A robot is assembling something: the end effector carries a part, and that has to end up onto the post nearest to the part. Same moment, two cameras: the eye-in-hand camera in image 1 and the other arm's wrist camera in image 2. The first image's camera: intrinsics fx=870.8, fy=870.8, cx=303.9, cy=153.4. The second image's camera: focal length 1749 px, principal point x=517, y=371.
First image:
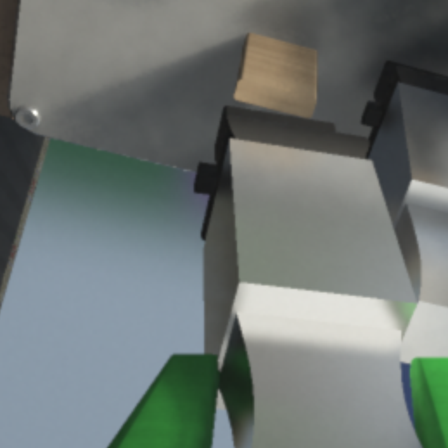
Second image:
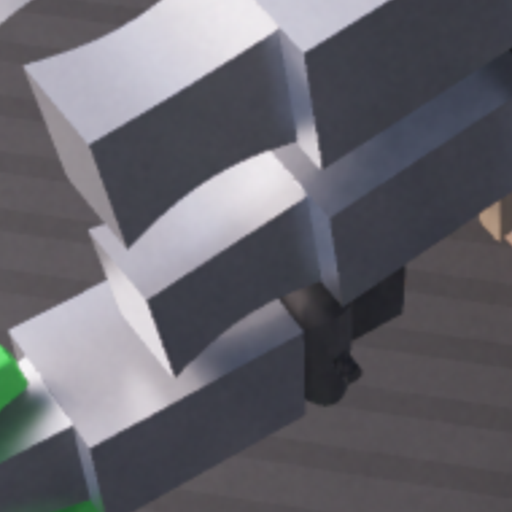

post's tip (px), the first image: x=275, y=99
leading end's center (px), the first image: x=274, y=135
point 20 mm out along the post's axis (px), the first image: x=270, y=154
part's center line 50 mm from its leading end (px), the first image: x=304, y=330
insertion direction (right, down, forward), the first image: [0.02, -0.55, 0.83]
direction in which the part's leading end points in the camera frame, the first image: [-0.11, -0.53, 0.84]
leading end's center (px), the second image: x=388, y=255
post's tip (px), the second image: x=489, y=204
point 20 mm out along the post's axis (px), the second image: x=384, y=276
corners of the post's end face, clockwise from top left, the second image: x=479, y=165, x=500, y=187, x=499, y=242, x=480, y=221
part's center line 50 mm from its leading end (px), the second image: x=90, y=413
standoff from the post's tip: 17.3 mm
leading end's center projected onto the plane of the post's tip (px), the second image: x=479, y=193
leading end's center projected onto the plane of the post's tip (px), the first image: x=278, y=88
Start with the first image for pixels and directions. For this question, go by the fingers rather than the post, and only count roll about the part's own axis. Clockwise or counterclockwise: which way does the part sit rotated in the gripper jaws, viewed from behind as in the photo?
Clockwise
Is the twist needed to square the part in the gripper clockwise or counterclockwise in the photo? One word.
counterclockwise
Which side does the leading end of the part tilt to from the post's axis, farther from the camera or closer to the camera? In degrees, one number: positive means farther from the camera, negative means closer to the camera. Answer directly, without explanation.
2
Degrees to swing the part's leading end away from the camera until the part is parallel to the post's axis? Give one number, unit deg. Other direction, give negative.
-2
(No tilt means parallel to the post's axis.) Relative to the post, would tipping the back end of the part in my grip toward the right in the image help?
No
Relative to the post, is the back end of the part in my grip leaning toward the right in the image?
Yes
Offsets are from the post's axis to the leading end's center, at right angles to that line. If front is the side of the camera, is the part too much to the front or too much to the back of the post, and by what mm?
Too much to the front, 2.4 mm.
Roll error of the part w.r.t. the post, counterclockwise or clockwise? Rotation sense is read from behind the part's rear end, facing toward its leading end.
counterclockwise
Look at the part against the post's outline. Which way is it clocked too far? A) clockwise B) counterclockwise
B
